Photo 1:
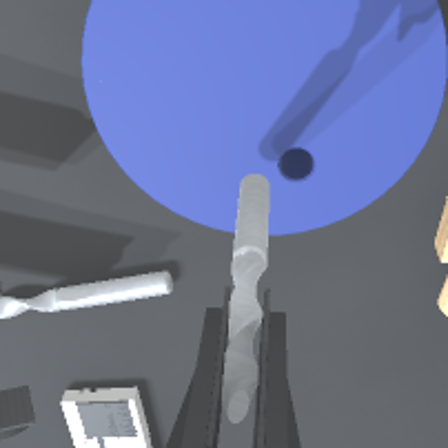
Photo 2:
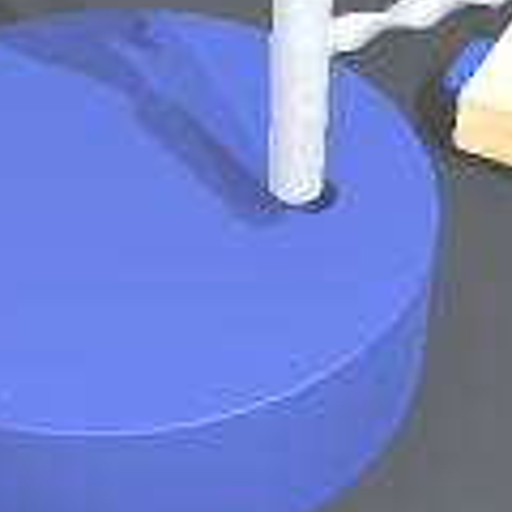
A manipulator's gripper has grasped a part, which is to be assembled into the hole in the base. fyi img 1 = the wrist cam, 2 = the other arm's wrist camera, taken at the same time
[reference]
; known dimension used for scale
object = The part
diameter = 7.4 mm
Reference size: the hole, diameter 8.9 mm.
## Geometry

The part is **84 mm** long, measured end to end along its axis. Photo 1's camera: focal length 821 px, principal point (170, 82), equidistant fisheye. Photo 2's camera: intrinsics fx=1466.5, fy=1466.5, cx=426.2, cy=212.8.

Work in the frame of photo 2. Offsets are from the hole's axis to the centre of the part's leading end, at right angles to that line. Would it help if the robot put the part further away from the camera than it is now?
Yes
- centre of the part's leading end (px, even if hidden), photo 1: (255, 185)
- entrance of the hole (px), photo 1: (296, 164)
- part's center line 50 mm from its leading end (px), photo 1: (247, 293)
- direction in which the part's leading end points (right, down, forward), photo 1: [0.12, -0.31, 0.94]
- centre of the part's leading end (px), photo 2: (295, 189)
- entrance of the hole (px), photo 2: (305, 190)
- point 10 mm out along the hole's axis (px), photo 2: (308, 138)
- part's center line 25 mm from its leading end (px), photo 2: (300, 39)
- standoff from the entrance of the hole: 9.4 mm
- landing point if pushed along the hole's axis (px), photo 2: (293, 239)
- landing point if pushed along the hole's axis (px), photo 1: (256, 170)
